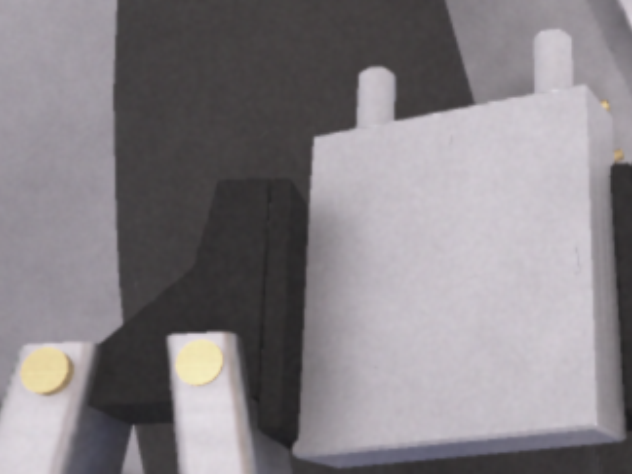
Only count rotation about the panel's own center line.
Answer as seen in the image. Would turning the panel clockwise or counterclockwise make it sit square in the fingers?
clockwise

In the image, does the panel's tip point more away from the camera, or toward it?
away

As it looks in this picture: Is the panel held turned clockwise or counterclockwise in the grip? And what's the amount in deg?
counterclockwise, 20 deg

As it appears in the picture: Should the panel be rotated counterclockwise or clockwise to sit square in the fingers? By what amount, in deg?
clockwise, 20 deg

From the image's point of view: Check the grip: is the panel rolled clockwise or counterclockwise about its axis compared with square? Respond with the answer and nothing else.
counterclockwise
